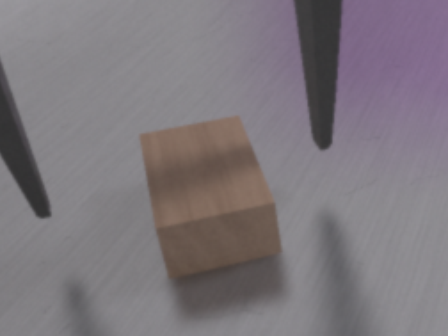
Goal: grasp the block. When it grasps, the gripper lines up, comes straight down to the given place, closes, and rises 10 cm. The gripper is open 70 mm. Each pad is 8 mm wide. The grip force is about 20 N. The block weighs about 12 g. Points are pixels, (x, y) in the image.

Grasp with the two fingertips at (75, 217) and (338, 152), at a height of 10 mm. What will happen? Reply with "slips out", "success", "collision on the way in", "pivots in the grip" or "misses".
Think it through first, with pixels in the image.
Way in: clear.
The fingers overlap it by 5 mm from their tips.
Width at the pads: 28 mm
Once gripped, the pads press on it head-on.
Weight: about 12 g
Center of mass: (206, 190), 1 mm horizontally from the middle of where it's gripped
The pads can hold that.
Answer: success
